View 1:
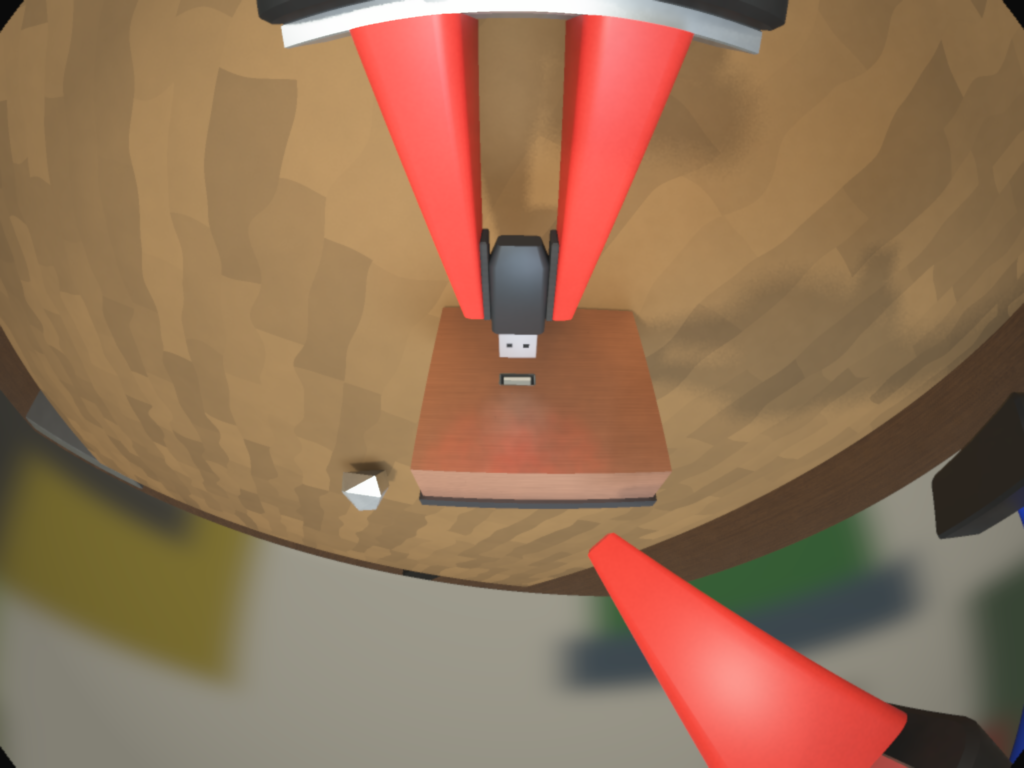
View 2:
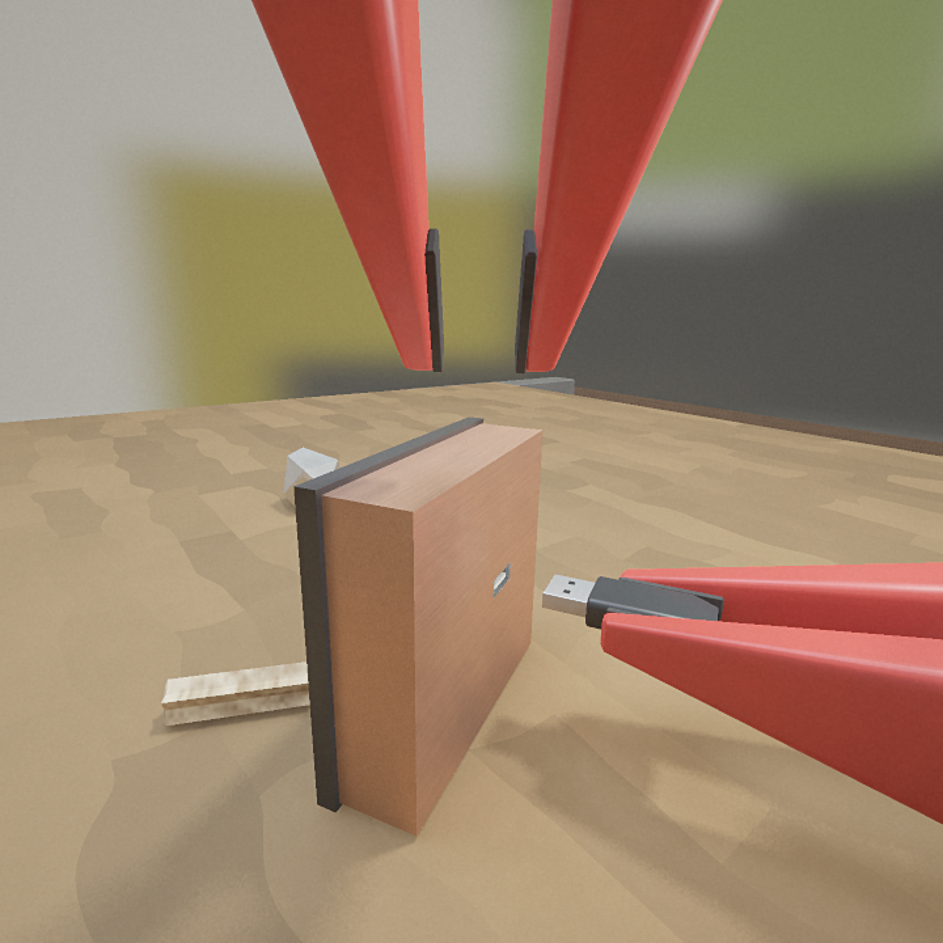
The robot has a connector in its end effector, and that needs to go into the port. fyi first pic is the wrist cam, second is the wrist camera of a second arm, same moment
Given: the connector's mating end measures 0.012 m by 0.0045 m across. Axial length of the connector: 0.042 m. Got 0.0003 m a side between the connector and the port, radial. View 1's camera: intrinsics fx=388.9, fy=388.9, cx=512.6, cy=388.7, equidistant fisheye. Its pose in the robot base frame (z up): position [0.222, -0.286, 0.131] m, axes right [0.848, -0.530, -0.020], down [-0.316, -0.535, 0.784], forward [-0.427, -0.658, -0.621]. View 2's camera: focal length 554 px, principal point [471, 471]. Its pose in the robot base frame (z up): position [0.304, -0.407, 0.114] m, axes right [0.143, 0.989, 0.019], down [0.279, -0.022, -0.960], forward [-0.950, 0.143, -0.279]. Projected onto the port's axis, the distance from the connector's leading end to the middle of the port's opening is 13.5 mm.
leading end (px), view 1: [517, 352]
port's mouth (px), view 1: [517, 379]
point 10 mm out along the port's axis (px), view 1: [517, 360]
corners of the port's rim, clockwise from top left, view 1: [500, 373], [534, 374], [534, 385], [499, 384]
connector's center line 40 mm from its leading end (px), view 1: [519, 248]
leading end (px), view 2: [548, 590]
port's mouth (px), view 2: [502, 579]
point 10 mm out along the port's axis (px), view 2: [536, 587]
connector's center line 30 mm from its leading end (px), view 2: [663, 615]
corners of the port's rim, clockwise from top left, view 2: [510, 562], [509, 578], [493, 597], [494, 580]
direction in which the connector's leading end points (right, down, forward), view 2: [-0.91, -0.13, 0.38]
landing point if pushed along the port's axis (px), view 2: [502, 580]
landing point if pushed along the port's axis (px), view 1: [517, 379]
